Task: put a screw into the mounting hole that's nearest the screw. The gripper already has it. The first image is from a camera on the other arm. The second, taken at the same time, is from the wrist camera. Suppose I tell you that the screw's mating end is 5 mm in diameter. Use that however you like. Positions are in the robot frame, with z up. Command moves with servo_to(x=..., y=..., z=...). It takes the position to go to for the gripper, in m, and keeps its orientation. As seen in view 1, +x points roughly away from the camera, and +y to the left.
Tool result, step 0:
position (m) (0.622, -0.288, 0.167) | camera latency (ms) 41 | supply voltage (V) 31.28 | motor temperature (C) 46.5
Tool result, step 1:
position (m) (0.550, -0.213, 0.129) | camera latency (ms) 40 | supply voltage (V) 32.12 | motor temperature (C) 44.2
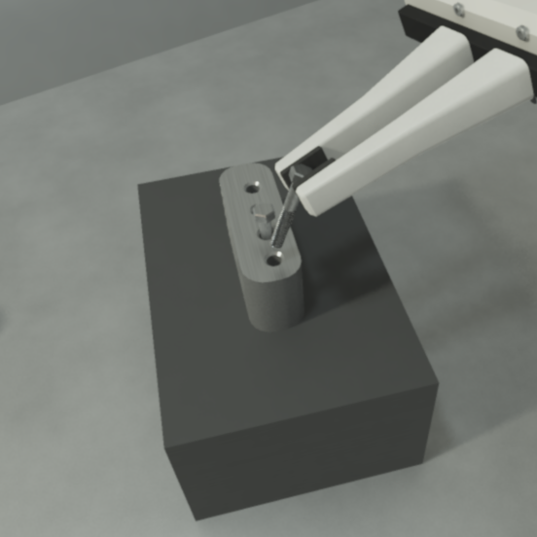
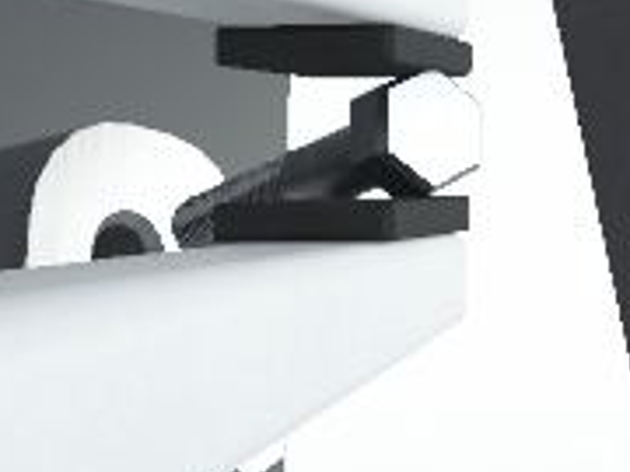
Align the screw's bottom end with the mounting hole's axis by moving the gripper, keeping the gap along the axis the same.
servo_to(x=0.551, y=-0.212, z=0.129)
